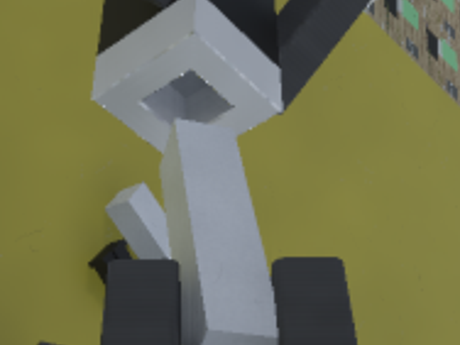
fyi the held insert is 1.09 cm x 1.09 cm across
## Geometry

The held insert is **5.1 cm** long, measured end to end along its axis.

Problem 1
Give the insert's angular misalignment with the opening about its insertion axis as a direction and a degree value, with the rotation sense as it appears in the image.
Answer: anticlockwise 33 deg
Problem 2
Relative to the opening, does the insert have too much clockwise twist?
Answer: No.
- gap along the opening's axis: 11.4 mm
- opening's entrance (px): (187, 105)
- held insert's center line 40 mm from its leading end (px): (224, 302)
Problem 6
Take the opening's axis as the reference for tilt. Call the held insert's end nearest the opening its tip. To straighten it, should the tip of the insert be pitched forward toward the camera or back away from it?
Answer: The tip should be pitched forward toward the camera.
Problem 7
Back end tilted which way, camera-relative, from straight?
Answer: Toward the camera.
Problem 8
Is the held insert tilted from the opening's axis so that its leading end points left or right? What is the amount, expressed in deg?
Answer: left, 6°
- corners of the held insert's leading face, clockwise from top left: (174, 118), (233, 128), (216, 176), (159, 167)
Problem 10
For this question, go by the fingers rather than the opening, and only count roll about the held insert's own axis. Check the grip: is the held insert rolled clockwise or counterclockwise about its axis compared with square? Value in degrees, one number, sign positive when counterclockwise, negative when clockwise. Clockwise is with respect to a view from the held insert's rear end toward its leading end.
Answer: -16
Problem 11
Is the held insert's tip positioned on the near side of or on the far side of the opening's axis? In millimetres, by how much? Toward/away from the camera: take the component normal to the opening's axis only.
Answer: near side, 0.5 mm
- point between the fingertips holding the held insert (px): (225, 282)
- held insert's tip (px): (196, 148)
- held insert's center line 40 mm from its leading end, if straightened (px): (192, 339)
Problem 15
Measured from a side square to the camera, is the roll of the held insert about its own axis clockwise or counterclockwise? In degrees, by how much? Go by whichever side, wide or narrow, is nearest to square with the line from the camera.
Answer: clockwise, 24°
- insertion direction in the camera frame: [0.01, -0.75, 0.66]
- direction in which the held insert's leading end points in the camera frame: [-0.11, -0.60, 0.80]
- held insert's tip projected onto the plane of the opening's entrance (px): (196, 104)
